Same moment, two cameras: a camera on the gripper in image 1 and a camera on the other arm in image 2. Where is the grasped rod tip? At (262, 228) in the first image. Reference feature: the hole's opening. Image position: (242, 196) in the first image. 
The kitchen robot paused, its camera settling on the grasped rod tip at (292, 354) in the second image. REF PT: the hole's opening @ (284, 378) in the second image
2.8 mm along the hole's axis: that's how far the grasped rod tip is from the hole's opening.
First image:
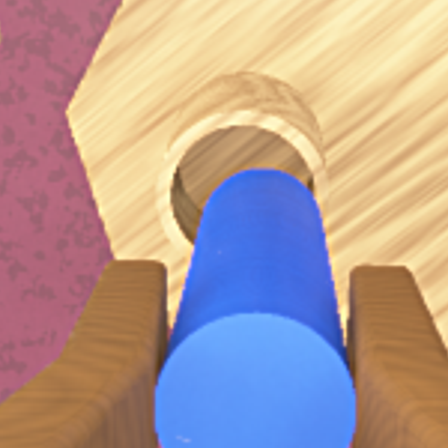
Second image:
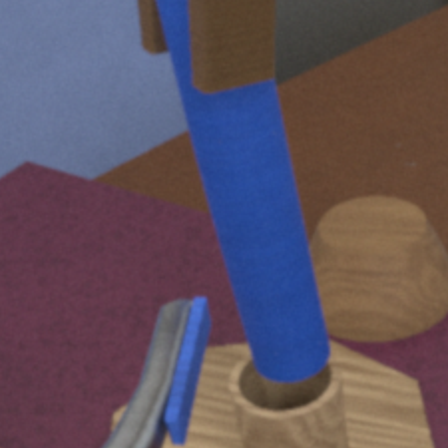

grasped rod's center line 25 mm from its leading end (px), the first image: (260, 262)
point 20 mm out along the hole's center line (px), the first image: (240, 233)
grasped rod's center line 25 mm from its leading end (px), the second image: (269, 266)
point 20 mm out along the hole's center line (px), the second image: (273, 306)
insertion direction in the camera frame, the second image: [0.04, 0.85, 0.52]
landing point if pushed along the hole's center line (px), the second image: (293, 364)
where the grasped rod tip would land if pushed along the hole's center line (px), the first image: (262, 223)

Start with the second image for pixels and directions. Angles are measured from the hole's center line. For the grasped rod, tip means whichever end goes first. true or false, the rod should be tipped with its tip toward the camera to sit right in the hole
true

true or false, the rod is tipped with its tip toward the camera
false

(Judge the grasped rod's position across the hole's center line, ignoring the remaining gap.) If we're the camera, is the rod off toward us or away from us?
away from us

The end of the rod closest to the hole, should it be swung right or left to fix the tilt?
It should be swung left.
